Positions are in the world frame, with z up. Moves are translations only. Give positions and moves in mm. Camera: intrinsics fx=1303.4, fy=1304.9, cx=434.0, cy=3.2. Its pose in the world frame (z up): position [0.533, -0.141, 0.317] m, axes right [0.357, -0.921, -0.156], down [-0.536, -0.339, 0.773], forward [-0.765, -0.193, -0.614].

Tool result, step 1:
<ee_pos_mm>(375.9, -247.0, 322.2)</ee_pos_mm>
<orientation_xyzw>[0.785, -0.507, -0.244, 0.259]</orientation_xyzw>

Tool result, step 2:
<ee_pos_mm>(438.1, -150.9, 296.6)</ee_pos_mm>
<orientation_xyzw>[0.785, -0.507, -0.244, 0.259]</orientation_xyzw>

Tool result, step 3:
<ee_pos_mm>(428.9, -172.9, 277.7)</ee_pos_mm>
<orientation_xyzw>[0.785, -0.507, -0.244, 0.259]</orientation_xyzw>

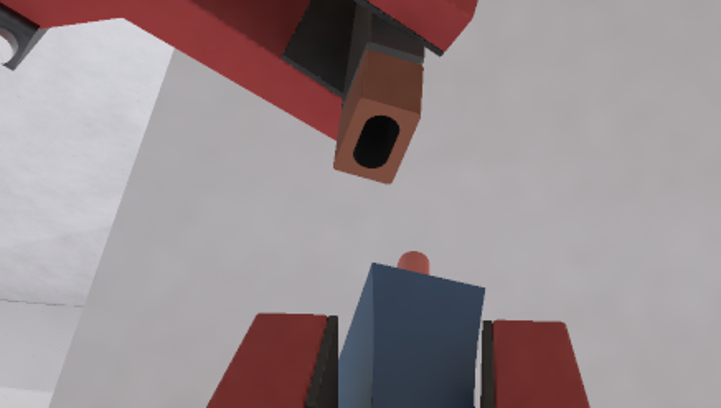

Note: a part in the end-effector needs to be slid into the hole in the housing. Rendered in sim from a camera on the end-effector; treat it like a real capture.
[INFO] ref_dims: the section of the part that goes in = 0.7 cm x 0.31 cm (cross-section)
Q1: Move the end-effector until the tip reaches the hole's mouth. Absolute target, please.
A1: (419.3, -169.0, 258.2)
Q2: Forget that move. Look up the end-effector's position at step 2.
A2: (438.1, -150.9, 296.6)
